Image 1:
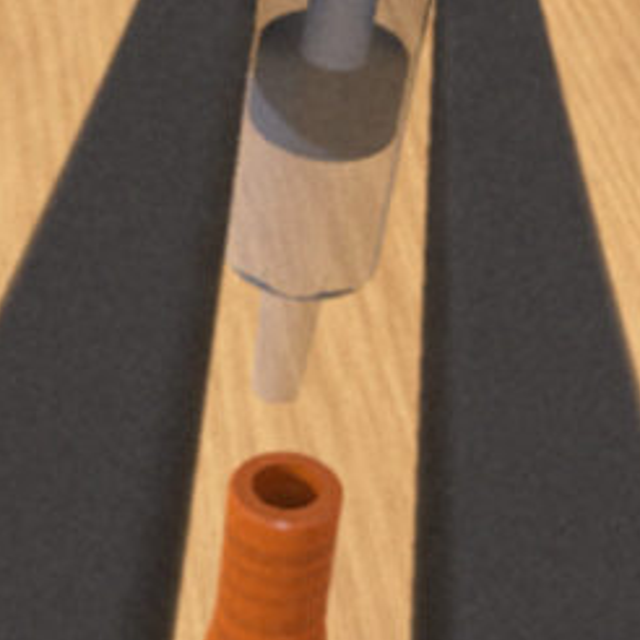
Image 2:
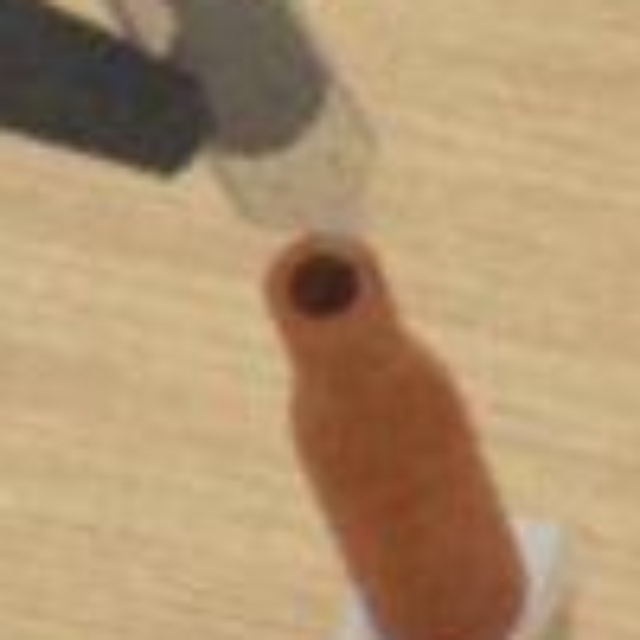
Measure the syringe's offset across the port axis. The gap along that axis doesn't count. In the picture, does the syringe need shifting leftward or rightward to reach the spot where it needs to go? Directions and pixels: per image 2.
It needs shifting leftward.
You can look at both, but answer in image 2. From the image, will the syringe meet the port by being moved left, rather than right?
Yes
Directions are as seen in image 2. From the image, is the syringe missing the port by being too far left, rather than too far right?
No
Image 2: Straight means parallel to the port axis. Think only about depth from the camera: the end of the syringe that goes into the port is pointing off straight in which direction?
Toward the camera
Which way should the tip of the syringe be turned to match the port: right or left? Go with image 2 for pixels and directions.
Left
